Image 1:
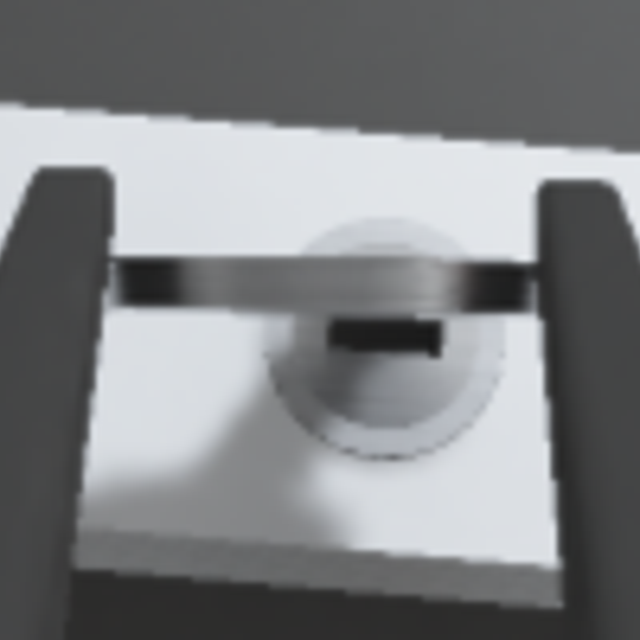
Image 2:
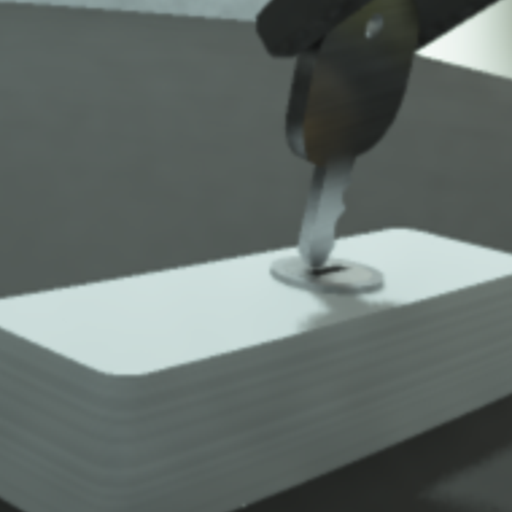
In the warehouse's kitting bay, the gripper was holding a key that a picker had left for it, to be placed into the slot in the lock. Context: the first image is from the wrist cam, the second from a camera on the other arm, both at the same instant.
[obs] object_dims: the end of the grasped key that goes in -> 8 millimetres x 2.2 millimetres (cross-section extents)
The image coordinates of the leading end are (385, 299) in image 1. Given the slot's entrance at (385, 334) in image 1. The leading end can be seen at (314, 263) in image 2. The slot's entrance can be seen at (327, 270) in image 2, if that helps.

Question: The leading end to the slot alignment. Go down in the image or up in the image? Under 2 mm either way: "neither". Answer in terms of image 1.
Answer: Down

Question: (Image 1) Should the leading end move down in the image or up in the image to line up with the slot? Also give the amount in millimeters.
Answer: 2.5 mm down

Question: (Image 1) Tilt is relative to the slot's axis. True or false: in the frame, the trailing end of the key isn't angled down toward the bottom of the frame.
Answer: False

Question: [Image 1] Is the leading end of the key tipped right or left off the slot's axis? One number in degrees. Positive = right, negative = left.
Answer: +8.2

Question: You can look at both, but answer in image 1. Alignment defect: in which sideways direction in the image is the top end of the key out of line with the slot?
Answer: Left
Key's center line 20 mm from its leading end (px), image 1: (351, 292)
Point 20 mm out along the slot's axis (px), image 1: (392, 273)
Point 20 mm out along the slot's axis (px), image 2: (341, 144)
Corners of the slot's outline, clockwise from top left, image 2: (303, 272), (337, 265), (351, 269), (317, 276)
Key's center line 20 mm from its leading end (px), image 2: (339, 147)
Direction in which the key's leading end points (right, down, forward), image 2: [-0.19, 0.92, 0.35]
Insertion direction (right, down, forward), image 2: [-0.11, 0.99, 0.13]
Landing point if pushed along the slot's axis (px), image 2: (314, 267)
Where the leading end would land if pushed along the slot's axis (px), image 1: (385, 300)
